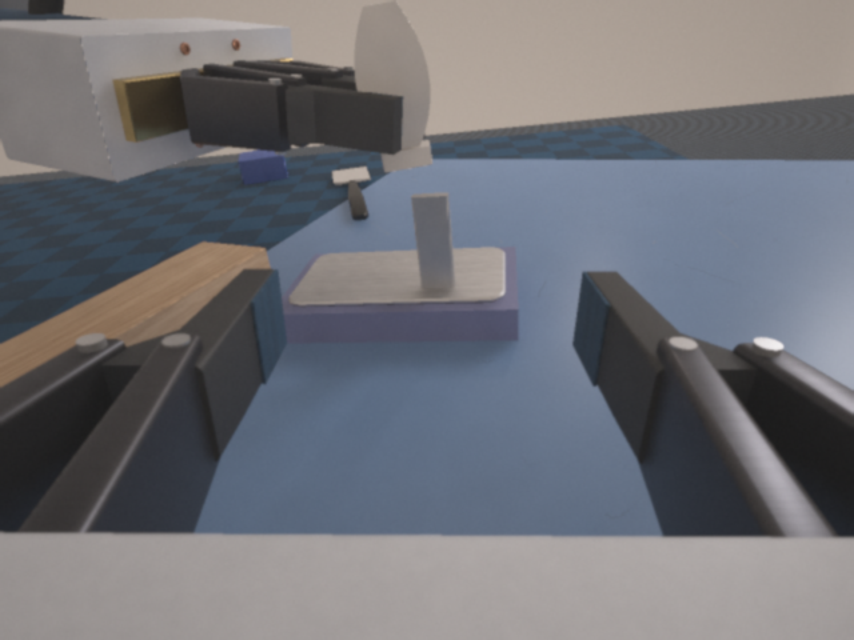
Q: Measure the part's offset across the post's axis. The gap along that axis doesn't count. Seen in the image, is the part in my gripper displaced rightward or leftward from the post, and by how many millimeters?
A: Leftward, 8 mm
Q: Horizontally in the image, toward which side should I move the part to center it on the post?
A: The right.
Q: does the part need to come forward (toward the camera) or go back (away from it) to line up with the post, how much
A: forward, 37 mm
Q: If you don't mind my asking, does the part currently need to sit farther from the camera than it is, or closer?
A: closer
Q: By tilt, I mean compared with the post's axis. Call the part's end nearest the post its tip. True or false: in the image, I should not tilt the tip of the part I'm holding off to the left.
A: False
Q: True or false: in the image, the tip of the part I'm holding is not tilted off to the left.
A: True
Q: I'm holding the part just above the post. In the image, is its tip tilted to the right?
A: Yes
